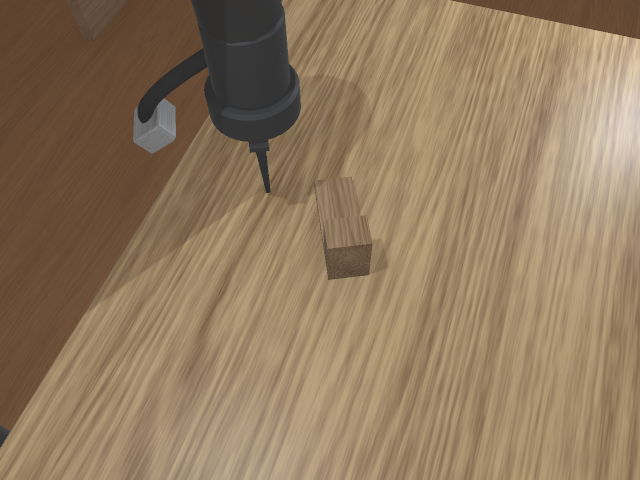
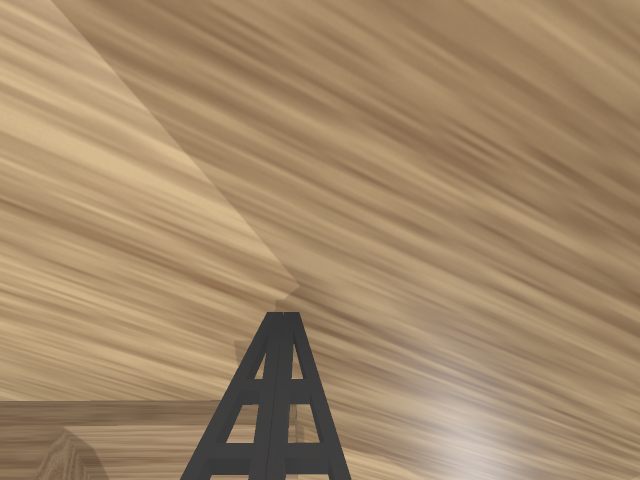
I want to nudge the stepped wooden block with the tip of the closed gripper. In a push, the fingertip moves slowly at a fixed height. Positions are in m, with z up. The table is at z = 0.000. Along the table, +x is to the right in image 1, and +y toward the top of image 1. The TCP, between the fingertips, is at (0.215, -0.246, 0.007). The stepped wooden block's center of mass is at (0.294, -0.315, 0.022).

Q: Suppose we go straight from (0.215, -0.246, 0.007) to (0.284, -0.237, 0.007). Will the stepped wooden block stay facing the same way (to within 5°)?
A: No.
